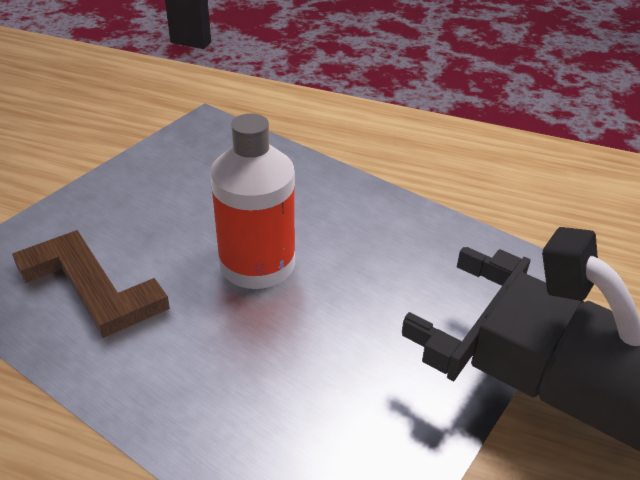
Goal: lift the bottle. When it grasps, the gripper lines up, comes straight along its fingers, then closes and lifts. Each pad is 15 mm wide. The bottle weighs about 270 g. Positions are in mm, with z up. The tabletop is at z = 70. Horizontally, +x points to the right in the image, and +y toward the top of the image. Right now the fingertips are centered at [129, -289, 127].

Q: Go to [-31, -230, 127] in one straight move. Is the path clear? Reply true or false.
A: false
